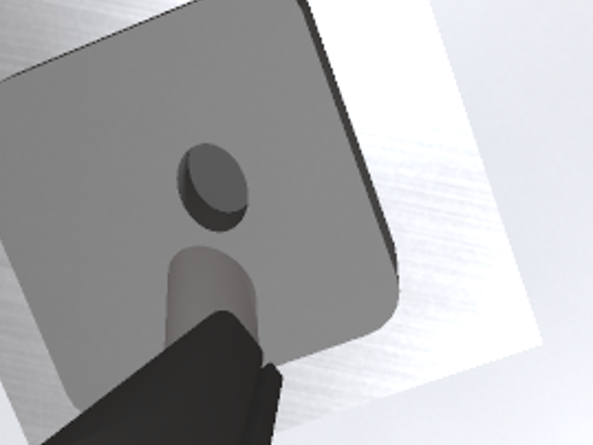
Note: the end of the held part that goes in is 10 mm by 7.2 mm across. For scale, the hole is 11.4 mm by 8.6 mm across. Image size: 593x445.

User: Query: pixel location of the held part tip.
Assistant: (212, 286)
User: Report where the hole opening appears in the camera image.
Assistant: (212, 188)
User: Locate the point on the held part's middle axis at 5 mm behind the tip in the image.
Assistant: (212, 312)
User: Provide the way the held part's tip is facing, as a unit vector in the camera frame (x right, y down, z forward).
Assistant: [0.03, -0.57, 0.82]
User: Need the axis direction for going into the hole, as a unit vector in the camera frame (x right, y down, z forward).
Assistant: [0.13, -0.34, 0.93]
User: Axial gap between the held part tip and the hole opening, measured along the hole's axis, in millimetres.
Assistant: Can't tell exactly from nearly end-on: probably 41 to 62 mm. A side view would help.
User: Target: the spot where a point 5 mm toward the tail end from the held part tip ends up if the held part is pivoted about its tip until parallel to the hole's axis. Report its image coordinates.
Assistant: (207, 299)
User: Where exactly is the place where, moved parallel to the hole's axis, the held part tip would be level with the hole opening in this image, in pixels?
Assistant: (249, 195)
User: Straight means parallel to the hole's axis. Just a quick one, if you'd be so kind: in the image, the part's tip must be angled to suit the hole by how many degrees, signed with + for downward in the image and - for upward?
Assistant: +15°
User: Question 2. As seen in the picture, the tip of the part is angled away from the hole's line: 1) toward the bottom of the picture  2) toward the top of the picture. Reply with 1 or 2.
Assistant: 2
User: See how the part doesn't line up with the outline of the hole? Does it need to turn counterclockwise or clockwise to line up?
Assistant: clockwise
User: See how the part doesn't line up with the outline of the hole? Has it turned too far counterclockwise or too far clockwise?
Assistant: counterclockwise
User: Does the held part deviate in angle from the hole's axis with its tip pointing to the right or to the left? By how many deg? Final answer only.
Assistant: Left, 6°
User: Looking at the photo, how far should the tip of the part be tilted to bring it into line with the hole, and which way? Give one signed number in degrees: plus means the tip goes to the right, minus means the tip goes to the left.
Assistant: 6°
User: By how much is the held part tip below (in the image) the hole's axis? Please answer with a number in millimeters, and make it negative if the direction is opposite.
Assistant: 0.8
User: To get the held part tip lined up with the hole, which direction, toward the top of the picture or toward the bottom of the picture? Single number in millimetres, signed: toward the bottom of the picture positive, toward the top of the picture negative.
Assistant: -0.8
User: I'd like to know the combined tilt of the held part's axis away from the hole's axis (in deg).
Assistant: 16°
